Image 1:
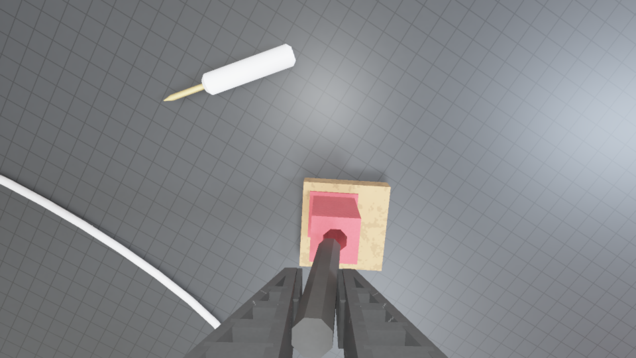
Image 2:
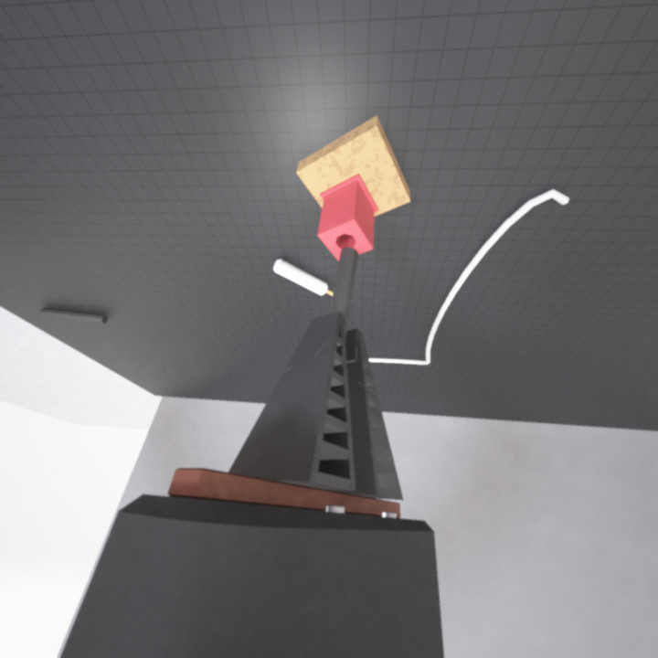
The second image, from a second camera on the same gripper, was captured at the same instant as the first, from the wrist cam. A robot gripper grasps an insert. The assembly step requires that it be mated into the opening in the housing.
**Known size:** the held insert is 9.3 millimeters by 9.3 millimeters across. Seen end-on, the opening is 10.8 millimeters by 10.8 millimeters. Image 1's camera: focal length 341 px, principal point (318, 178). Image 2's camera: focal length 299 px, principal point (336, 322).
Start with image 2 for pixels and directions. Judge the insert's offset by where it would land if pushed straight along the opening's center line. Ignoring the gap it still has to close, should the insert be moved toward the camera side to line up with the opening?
Yes
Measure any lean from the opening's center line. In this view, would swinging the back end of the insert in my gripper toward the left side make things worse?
Yes
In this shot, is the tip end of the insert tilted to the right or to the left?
It's tilted to the right.
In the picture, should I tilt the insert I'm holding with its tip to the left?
Yes
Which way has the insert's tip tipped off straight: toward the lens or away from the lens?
Toward the lens, by 8°.
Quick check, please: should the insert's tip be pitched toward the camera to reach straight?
No
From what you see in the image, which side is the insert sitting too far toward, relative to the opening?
The right
